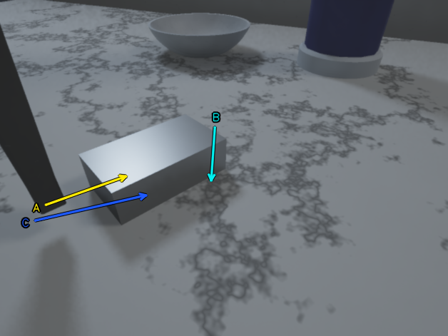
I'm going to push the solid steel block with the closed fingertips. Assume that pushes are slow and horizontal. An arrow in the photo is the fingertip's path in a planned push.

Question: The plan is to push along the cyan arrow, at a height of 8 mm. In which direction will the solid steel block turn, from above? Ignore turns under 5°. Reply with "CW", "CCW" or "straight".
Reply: CW
